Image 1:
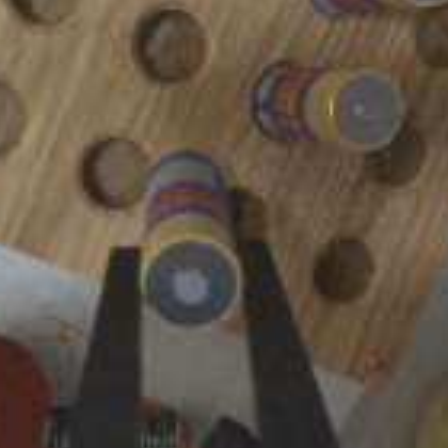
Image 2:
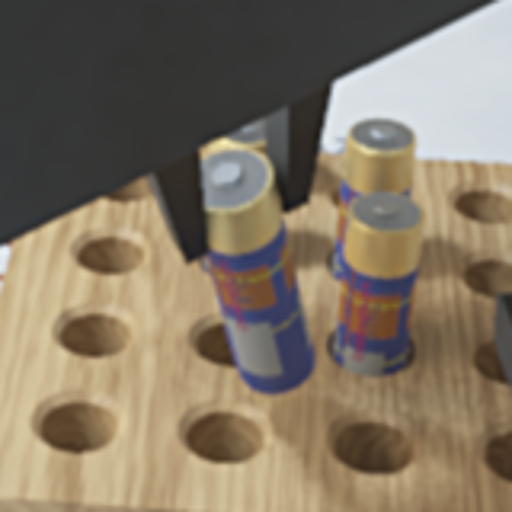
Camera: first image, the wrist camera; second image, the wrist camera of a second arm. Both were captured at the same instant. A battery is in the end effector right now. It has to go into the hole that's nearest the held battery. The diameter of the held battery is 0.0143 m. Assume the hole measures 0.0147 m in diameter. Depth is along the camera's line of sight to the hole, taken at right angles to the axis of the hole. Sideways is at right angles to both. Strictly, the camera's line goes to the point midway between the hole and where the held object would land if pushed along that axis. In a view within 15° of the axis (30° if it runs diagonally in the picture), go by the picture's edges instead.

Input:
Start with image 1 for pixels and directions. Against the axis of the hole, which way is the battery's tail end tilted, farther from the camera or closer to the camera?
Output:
closer

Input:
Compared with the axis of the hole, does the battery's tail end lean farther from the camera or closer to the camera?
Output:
closer

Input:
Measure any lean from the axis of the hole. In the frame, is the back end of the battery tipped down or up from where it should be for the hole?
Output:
down

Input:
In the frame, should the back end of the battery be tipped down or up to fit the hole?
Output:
up

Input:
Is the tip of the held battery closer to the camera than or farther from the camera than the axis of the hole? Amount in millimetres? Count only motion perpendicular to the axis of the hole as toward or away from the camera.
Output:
farther, 8.7 mm

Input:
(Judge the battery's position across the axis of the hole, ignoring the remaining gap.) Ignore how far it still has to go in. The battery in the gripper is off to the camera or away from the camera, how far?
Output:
Away from the camera, 8.7 mm.
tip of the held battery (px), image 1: [185, 187]
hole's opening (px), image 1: [119, 174]
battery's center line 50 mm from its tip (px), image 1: [191, 284]
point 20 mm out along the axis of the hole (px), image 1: [146, 187]
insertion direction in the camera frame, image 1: [-0.27, -0.13, 0.95]
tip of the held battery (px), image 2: [276, 363]
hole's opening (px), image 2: [225, 431]
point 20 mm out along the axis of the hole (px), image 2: [229, 347]
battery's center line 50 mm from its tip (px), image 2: [228, 178]
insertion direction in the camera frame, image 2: [0.00, 0.82, 0.57]
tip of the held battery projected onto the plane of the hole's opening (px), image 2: [272, 424]
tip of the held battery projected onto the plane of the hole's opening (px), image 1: [163, 178]
